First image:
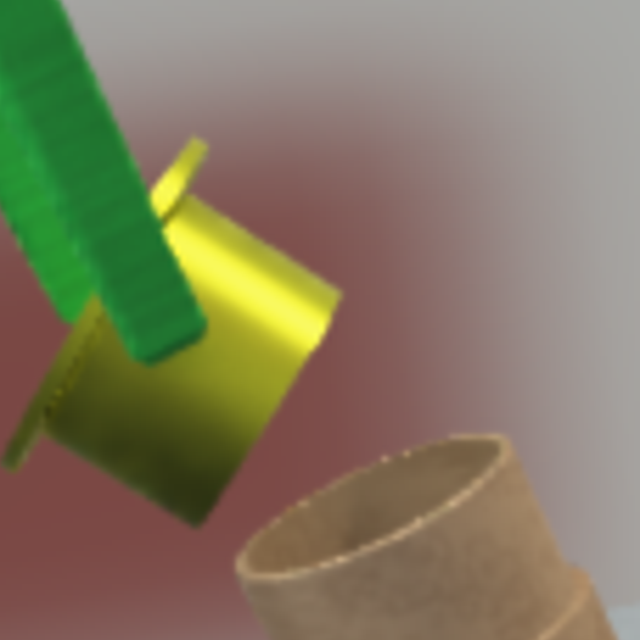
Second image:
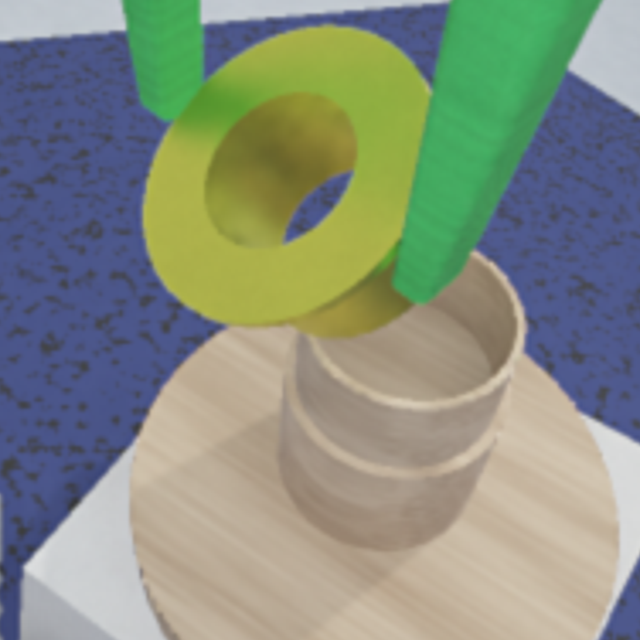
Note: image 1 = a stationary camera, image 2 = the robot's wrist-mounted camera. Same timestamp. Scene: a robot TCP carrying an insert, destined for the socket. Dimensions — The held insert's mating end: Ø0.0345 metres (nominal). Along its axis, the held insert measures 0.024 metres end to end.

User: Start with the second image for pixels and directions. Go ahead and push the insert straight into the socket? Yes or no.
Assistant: No. Tilt the insert's back end 27 deg right and 20 deg away from the camera, pivoting on its leading end. Shift the insert 12 mm right and 2 mm towards the camera. Then slide it straight in.
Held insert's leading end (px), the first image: (268,412)
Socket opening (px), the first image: (370,504)
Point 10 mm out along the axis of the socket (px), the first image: (335,431)
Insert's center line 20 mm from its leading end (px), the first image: (128,323)
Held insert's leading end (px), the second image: (349,237)
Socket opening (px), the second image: (412,312)
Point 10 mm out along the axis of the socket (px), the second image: (421,275)
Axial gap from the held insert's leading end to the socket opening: 13 mm
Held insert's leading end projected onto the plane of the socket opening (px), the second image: (342,288)
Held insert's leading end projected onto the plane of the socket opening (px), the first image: (315,507)
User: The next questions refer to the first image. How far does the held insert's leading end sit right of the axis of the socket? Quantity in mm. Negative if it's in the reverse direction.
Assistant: -6
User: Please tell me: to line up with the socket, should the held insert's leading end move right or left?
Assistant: Right
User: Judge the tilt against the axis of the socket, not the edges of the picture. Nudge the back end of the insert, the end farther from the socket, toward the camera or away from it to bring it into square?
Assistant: Toward the camera
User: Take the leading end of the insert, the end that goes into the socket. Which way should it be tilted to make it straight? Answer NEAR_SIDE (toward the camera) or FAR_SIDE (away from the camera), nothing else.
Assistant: FAR_SIDE
